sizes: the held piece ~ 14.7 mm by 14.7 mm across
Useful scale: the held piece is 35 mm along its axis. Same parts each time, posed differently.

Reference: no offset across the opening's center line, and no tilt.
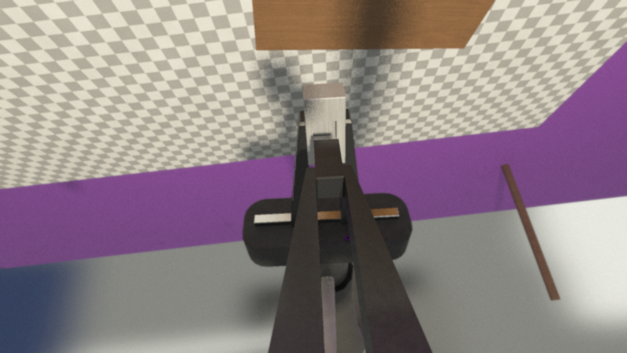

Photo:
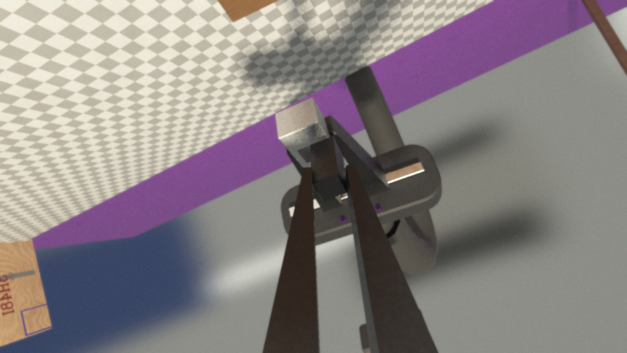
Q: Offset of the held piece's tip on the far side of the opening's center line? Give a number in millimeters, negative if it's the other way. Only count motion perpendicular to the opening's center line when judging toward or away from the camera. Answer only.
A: -8.4

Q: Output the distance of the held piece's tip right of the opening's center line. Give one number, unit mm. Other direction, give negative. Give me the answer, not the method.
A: 8.5

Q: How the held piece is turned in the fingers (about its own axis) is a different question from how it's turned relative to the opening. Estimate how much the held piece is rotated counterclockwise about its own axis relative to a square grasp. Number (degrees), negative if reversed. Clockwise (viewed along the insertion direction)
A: 21

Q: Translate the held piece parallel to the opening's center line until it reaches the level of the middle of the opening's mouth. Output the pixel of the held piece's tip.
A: x=324, y=141

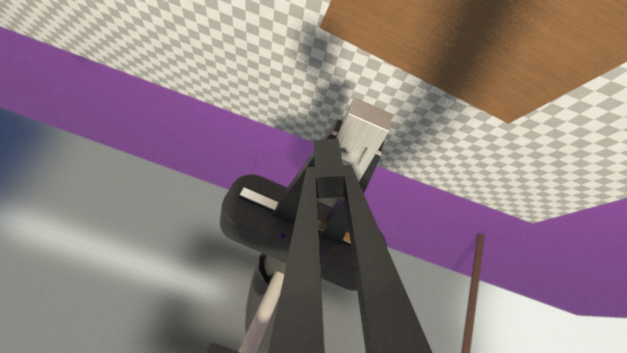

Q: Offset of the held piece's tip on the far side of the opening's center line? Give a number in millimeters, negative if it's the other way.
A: -0.6

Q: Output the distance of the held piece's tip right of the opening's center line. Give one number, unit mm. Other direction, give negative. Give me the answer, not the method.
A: -15.0

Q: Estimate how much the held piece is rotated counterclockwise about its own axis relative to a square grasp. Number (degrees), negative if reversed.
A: 0

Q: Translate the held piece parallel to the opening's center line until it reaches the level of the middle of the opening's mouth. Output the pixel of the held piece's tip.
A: x=328, y=143

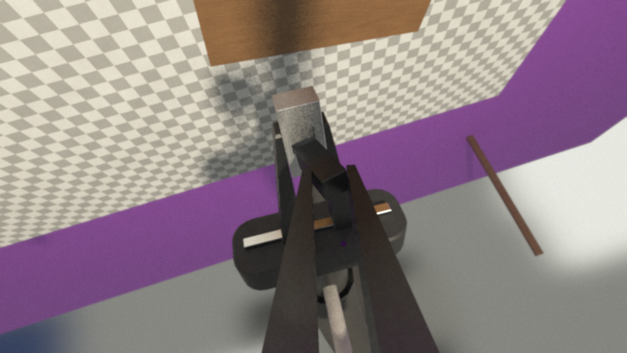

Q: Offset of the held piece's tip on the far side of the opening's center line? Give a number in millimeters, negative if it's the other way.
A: 4.7

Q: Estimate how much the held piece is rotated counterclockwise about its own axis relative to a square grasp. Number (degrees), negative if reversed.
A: 10

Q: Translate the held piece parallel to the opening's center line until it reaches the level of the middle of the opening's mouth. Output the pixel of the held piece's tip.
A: x=305, y=146

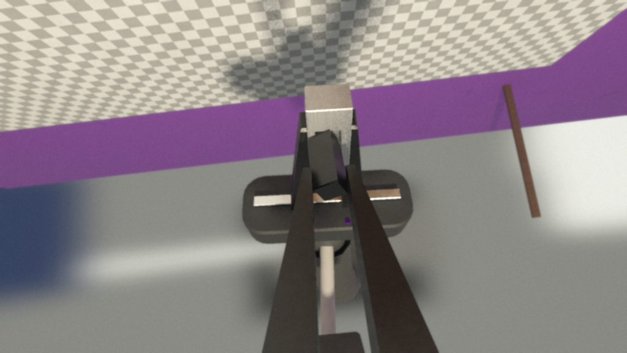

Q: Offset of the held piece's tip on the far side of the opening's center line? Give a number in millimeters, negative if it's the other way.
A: -0.6

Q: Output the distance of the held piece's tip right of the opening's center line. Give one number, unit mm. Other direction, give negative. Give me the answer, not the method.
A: -2.6

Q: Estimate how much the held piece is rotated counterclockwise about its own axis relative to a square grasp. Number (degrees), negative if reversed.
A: 26

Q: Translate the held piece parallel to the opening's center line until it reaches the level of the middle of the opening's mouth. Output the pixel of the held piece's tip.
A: x=323, y=139

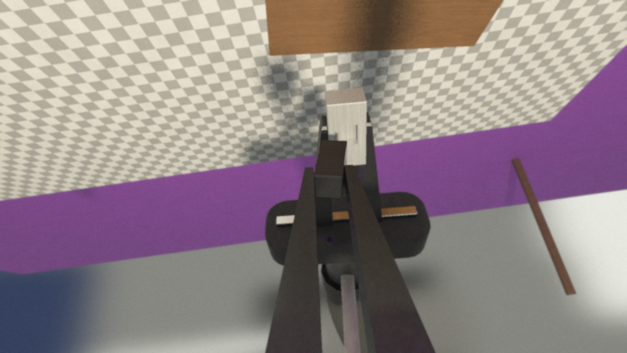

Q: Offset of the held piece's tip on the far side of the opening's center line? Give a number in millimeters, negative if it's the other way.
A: -7.7

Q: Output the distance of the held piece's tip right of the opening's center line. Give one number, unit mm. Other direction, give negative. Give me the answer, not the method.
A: -8.7

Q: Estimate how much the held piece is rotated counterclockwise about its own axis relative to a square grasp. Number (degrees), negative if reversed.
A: 0

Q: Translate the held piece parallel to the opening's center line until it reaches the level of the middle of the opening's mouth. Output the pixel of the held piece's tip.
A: x=331, y=127

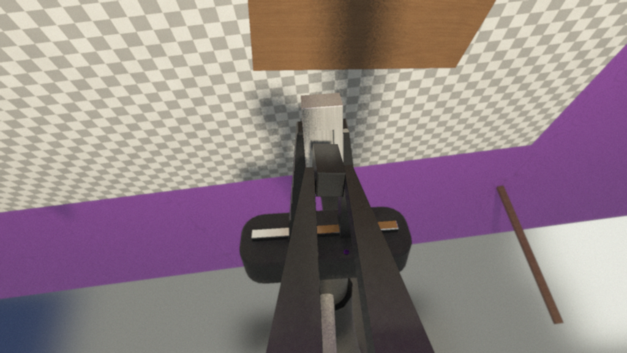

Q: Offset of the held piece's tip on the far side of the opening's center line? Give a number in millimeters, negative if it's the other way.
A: -0.2

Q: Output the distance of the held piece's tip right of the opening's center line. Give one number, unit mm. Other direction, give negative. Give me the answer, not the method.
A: 0.2

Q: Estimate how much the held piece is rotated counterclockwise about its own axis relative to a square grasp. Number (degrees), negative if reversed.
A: -6

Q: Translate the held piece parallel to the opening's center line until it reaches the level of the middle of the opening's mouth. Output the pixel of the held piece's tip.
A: x=322, y=140

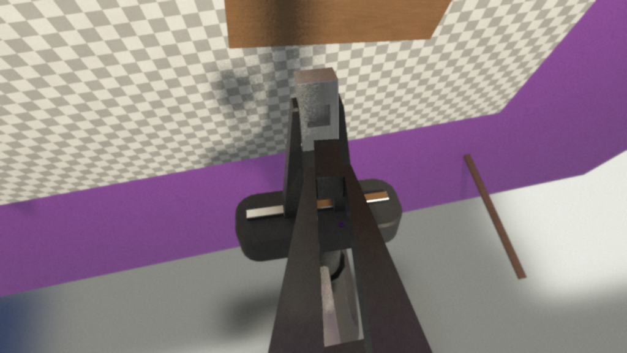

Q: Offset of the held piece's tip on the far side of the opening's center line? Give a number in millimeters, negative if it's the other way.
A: 6.3

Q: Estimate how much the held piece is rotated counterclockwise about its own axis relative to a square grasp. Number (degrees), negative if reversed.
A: 0

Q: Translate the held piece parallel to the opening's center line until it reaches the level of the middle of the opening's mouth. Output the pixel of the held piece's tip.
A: x=318, y=125
